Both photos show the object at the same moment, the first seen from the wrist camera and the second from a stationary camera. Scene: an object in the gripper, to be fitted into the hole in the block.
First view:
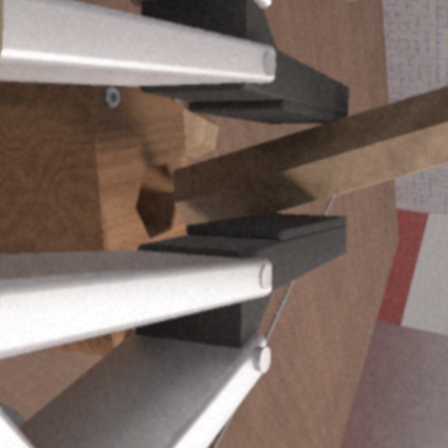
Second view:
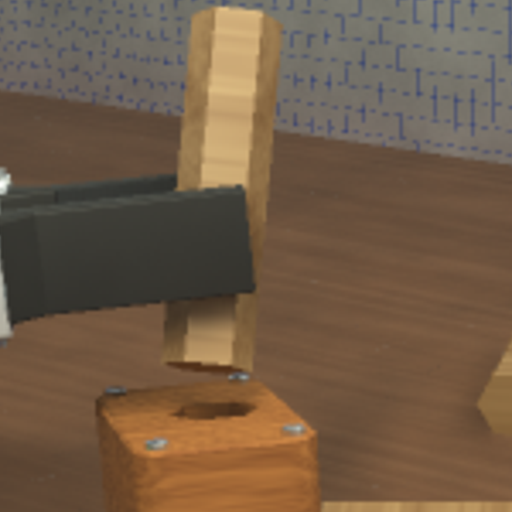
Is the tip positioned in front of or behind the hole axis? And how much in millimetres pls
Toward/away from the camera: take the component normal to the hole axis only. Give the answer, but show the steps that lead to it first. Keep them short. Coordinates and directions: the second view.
The second view: tip at (206, 367), hole at (214, 409)
The first view: tip at (188, 202), hole at (159, 199)
Let g be the gap along the axis, d the offset away from the second view's camera, and s the offset to the right in the second view
s ≈ -1.1 mm
In the second view it looks 9.7 mm out along the axis: 0.98 g + 0.2 d = 9.7
In the first view it looks 0.5 mm across the axis (down is positive): -1.0 d - 0.05 s = 0.5
Solving: g = 10.0 mm, d = -0.4 mm
=> in front, 0.4 mm

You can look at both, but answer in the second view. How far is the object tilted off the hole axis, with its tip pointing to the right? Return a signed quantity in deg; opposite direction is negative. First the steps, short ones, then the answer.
Tip at (206, 367)
50 mm back along its center line: (225, 151)
If it were straight, that would be at (188, 147)
The difference has a component of 36.9 px to the right
At about 4.42 px/mm, that's 36.9 / 4.42 = 8.3 mm
Its rear end leans asin(8.3 / 50) = 10° that way, so its tip points to the left
=> -10

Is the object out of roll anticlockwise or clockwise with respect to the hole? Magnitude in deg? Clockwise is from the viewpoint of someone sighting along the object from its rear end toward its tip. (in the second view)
clockwise, 9 degrees

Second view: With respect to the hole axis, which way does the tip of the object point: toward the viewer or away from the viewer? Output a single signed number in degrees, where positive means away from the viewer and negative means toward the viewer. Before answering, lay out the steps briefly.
If it were straight, the object would be seen about 79° from end-on
It's seen about 97° from end-on
Its rear end leans 97 - 79 = 18° away from the viewer, so its tip points toward the viewer
=> -18

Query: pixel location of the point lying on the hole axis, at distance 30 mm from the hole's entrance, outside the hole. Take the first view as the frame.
(257, 203)

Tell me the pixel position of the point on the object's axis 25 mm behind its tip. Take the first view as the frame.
(275, 176)

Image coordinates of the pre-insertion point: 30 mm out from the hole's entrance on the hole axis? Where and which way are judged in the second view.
(204, 280)

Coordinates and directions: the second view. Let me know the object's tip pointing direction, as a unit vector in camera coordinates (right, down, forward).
[-0.09, 1.00, -0.01]

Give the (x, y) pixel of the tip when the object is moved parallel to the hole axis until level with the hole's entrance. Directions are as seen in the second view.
(209, 410)

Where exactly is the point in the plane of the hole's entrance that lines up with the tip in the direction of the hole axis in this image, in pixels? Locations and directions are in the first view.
(156, 201)

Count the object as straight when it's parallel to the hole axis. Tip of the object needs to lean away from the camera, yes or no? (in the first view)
Yes
